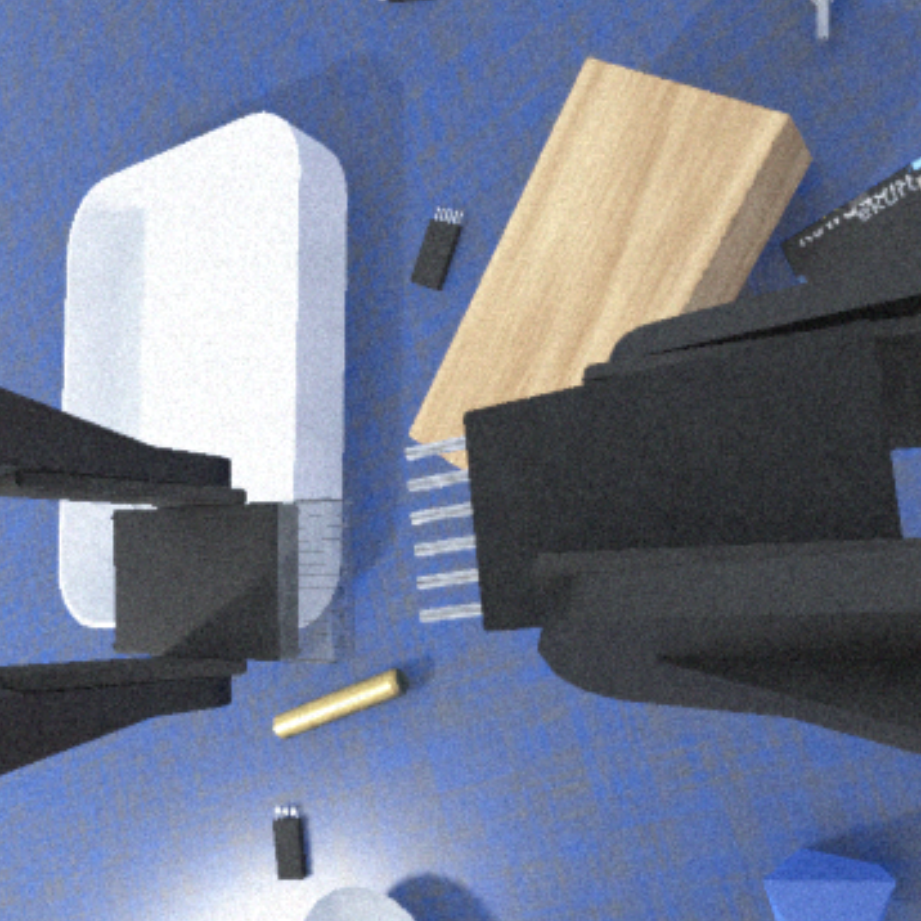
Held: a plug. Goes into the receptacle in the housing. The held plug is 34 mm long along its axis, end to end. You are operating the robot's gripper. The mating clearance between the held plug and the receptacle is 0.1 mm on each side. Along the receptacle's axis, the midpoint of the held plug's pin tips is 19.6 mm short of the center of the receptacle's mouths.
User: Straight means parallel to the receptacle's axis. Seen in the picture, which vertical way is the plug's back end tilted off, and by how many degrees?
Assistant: Up, 7°
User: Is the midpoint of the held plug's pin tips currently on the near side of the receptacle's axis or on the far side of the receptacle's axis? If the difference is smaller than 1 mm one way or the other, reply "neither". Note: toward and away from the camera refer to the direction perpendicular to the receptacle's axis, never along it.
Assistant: near side
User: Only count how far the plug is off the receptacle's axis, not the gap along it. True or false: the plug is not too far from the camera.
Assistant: True
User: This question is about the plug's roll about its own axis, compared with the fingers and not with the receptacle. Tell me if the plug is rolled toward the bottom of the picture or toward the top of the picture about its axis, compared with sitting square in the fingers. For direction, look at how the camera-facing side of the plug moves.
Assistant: down
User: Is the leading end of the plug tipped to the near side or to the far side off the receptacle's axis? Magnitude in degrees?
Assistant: 1° to the near side
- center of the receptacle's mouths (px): (342, 580)
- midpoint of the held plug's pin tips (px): (415, 534)
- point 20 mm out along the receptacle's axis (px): (515, 580)
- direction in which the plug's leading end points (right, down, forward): [-0.89, 0.12, 0.44]
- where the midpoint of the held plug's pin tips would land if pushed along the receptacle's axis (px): (223, 540)
